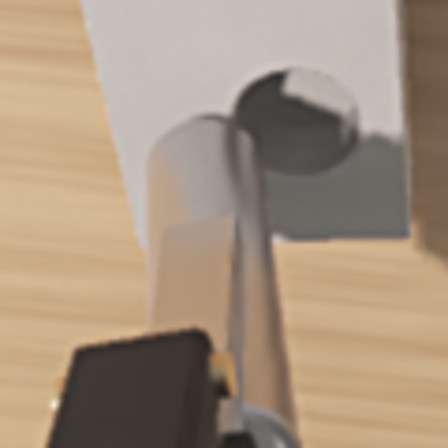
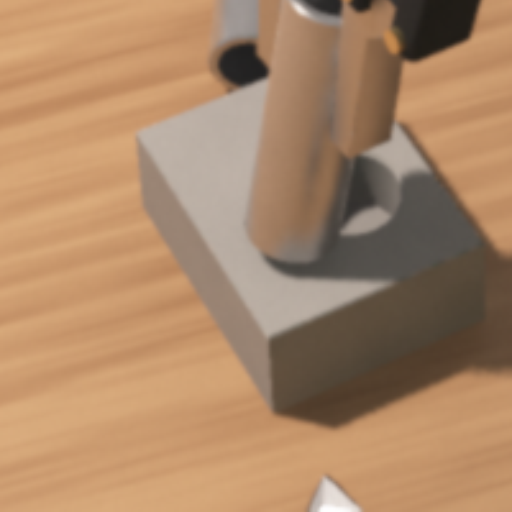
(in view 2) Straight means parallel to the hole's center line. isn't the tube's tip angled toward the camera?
yes
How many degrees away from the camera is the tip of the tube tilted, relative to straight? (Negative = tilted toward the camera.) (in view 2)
-5°
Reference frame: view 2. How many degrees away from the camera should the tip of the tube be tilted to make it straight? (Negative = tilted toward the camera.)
5°
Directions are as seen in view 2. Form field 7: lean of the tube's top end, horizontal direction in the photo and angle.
Right, 10°
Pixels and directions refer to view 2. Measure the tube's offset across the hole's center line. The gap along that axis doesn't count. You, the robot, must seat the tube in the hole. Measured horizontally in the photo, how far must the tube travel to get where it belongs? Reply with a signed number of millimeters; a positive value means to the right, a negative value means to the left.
+11.6 mm
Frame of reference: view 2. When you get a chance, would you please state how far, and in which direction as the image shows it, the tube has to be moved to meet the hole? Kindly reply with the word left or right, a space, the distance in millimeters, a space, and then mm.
right 11.6 mm
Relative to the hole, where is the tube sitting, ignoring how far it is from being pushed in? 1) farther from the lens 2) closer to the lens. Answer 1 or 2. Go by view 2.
2
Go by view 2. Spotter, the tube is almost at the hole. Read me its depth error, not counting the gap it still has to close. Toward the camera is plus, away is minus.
+11.2 mm
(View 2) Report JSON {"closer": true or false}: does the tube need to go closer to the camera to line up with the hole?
{"closer": false}
